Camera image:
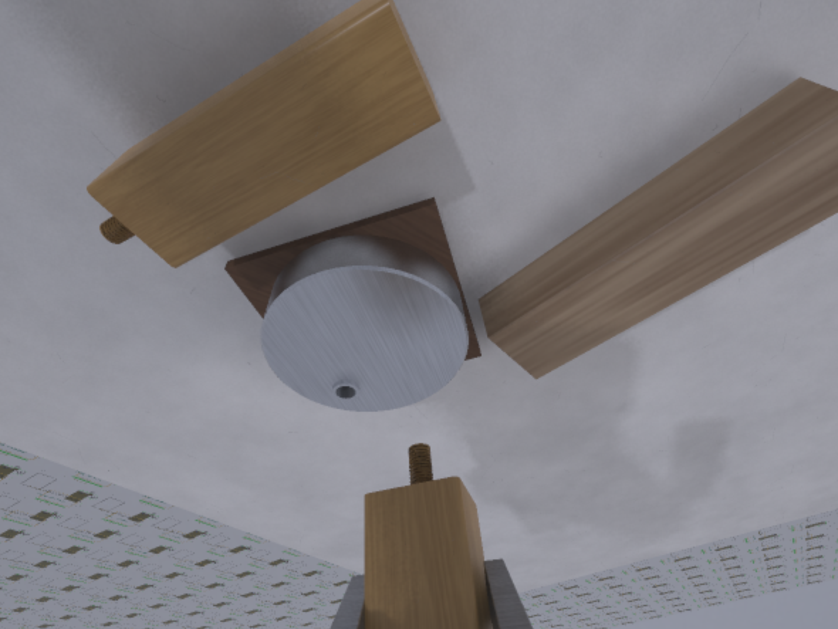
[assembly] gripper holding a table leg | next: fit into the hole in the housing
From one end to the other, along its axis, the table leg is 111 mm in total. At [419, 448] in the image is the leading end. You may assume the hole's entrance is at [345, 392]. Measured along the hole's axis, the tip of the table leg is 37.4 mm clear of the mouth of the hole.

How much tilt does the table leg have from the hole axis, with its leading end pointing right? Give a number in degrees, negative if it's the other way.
-1
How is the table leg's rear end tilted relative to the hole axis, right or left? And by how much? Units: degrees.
1 deg right
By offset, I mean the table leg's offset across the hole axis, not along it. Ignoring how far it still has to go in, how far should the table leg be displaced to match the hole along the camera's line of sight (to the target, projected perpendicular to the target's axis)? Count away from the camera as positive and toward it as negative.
+15.5 mm
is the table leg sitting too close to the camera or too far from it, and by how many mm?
too close to the camera, 15.5 mm
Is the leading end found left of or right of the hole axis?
Right
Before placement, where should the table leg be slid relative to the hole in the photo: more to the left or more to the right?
It should be slid more to the left.
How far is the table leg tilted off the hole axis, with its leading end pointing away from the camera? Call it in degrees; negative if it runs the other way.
-5
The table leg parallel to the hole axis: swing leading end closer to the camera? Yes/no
No
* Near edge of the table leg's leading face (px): [420, 442]
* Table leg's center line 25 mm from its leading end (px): [425, 522]
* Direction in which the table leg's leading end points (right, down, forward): [-0.09, -0.76, 0.65]
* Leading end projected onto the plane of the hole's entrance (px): [413, 368]
